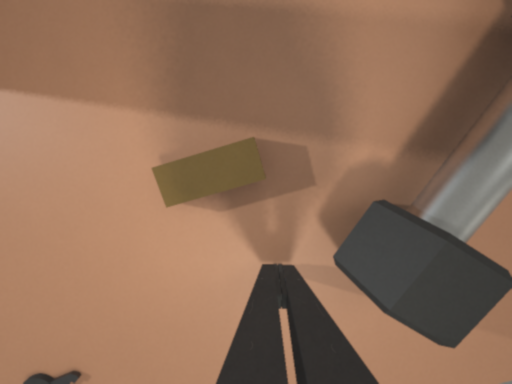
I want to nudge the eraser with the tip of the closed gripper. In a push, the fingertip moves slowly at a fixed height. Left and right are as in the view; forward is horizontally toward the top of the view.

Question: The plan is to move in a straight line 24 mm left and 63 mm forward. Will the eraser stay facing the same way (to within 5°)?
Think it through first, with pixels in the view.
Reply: The push goes from [277, 268] to [231, 154].
In the view, it goes mostly up.
The center of mass is at [211, 172].
The push's line passes right of the center of mass.
Pushing up, right of the center of mass, turns it counterclockwise.
Answer: No

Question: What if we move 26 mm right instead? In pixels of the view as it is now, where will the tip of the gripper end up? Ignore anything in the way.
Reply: [324, 269]

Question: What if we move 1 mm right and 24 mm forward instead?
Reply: [279, 227]

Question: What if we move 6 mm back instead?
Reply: [277, 278]
